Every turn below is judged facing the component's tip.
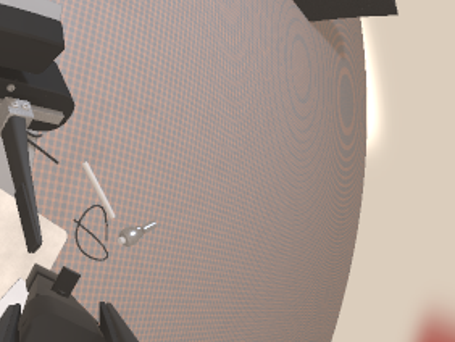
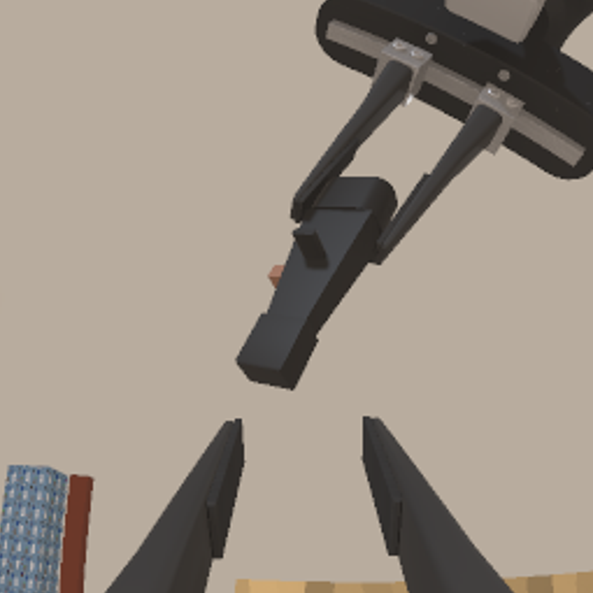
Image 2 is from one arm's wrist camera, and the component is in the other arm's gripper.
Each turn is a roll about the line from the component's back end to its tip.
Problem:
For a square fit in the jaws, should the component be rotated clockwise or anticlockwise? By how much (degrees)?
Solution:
Clockwise, 30.0°
